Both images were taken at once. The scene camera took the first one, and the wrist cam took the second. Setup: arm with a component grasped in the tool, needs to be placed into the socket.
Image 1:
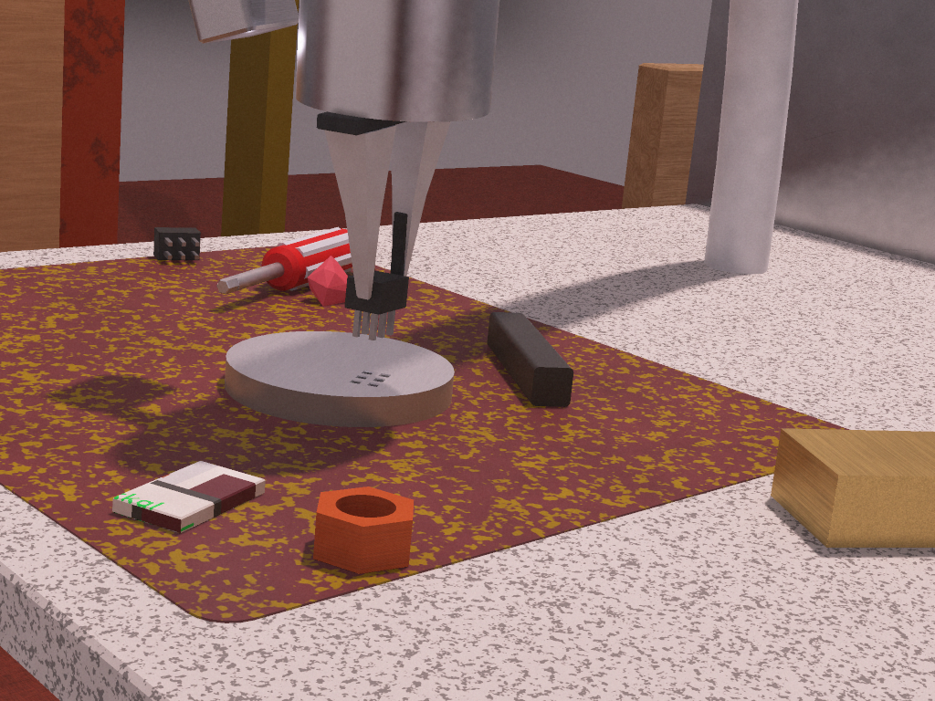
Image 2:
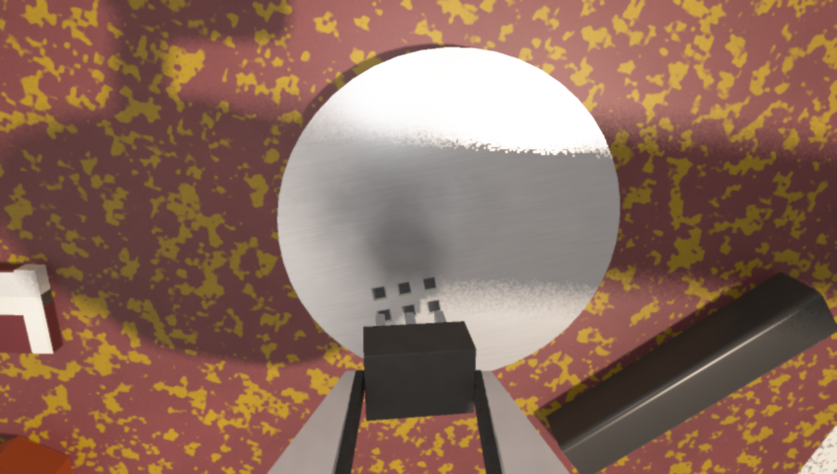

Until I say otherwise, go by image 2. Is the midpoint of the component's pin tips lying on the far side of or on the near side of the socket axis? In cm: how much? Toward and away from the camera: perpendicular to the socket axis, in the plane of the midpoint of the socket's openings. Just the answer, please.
Near side, 0.06 cm
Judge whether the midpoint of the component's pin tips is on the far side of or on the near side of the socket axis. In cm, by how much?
Near side, 0.06 cm
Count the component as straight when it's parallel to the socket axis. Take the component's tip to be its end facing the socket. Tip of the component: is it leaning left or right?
Left.
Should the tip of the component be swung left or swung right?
It should be swung right.
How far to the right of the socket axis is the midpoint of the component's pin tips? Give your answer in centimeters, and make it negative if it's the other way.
0.01
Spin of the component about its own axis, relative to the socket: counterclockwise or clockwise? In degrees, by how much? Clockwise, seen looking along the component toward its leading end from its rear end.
Clockwise, 10°
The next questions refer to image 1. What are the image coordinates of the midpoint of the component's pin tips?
(372, 335)
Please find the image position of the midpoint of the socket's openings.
(370, 378)
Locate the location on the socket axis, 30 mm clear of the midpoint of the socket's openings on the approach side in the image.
(375, 312)
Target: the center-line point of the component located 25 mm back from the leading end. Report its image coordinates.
(378, 279)
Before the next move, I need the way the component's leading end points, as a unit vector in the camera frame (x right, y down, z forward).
[-0.11, 0.97, 0.21]
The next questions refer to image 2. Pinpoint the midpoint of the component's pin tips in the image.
(409, 329)
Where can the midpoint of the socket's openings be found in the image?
(406, 300)
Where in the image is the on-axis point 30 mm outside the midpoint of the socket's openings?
(410, 352)
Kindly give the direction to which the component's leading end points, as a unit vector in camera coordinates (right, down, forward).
[-0.11, -0.31, 0.95]
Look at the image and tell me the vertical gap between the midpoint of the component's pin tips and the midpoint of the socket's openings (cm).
1.95 cm
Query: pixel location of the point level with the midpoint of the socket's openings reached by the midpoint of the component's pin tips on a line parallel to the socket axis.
(407, 298)
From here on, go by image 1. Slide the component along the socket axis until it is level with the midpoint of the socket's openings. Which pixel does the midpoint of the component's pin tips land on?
(369, 378)
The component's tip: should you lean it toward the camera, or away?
away
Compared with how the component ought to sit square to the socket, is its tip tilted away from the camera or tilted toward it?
Toward it
